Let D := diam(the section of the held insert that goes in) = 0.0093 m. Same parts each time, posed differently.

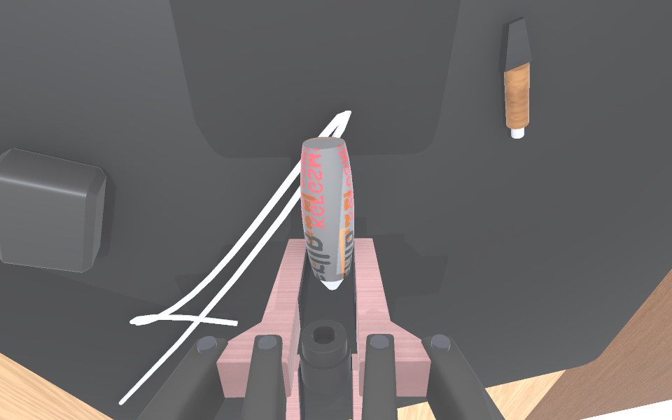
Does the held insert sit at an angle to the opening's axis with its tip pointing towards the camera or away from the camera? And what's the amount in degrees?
0 degrees

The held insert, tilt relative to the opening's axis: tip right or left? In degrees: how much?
right, 1 degree

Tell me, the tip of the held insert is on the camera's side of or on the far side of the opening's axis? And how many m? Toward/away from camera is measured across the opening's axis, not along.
camera's side, 0.0047 m

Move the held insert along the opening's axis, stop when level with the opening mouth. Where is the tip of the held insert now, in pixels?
(334, 342)

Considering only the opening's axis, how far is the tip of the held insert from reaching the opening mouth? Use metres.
0.0298 m

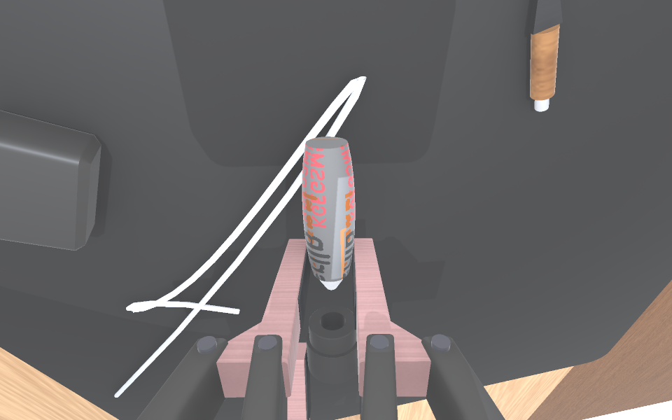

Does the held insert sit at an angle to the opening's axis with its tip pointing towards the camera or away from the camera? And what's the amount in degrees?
0 degrees

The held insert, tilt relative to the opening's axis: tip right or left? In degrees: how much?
0 degrees

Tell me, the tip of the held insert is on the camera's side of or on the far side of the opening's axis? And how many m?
0.0000 m

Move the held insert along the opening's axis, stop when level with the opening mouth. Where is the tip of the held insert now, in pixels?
(332, 320)

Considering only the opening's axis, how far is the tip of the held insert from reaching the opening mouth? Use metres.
0.0176 m

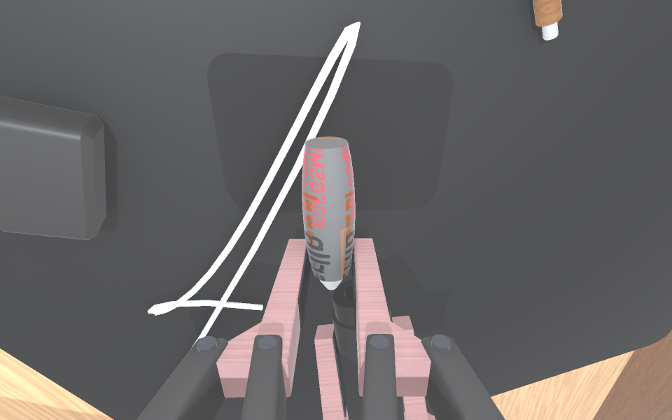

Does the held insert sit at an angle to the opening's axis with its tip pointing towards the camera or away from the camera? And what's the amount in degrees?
away, 5 degrees

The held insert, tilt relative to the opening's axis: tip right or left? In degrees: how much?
left, 7 degrees

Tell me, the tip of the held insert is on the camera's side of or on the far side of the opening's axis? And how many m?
far side, 0.0034 m

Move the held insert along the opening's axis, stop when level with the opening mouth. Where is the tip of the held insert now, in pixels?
(332, 291)

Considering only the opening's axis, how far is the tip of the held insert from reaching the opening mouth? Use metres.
0.0023 m

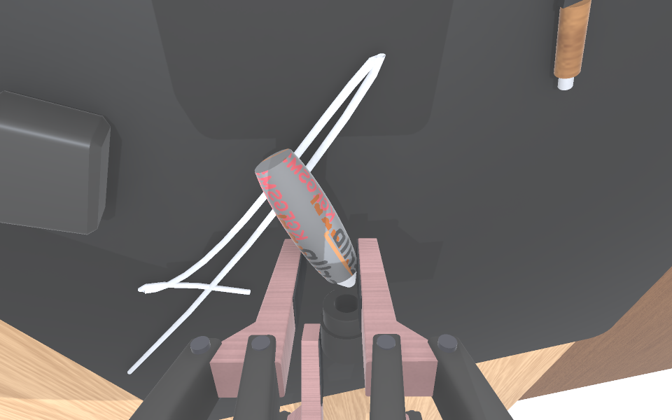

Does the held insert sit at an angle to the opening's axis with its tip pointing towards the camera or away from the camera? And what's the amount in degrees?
away, 1 degree

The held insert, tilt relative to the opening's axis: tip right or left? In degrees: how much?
right, 25 degrees

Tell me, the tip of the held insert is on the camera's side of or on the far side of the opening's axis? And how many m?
camera's side, 0.0019 m

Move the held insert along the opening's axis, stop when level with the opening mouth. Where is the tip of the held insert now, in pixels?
(350, 306)

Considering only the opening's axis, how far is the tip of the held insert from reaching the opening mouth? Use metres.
0.0124 m

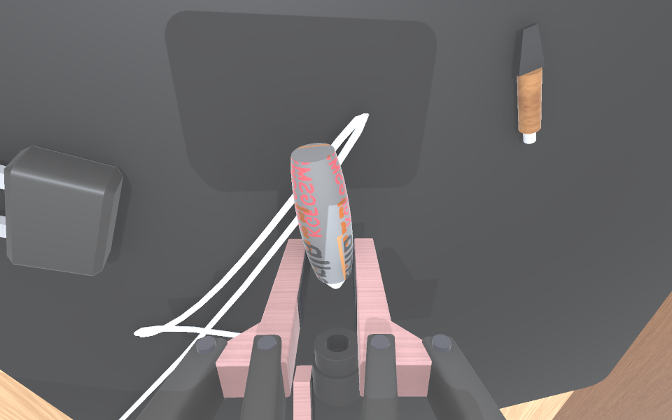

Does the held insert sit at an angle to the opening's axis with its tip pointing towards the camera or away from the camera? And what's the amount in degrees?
away, 11 degrees

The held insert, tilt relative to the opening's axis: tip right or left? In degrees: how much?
right, 6 degrees

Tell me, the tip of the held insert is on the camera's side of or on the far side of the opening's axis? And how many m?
0.0000 m

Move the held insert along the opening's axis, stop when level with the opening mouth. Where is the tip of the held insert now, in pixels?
(337, 343)

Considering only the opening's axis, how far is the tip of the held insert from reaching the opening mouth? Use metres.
0.0294 m

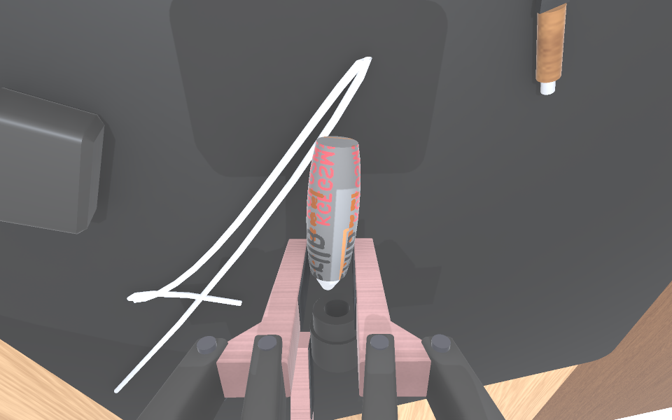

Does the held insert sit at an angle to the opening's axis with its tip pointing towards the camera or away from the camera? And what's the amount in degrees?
0 degrees

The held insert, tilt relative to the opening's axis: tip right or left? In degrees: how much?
left, 5 degrees

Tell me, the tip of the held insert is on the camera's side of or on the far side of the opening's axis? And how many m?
camera's side, 0.0011 m

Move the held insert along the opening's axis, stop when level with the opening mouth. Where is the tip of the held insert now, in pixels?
(328, 310)

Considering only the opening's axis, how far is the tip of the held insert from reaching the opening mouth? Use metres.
0.0117 m

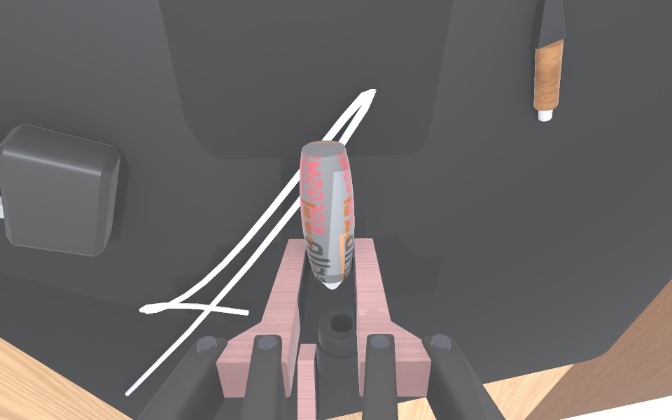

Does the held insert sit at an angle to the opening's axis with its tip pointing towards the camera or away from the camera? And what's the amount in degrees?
away, 5 degrees

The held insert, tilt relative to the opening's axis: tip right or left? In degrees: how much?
right, 1 degree

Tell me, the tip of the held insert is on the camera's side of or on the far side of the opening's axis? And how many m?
camera's side, 0.0020 m

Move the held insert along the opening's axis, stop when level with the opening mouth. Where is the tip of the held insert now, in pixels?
(333, 326)

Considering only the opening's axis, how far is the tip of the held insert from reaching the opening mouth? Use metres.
0.0219 m

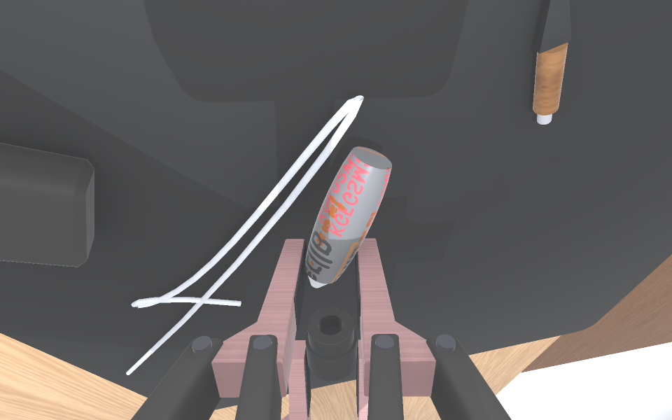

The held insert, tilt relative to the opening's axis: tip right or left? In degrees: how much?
left, 21 degrees

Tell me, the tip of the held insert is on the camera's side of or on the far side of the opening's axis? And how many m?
far side, 0.0006 m

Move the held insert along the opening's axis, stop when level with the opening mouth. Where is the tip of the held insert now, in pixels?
(318, 324)

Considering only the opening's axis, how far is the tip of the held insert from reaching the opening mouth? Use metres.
0.0244 m
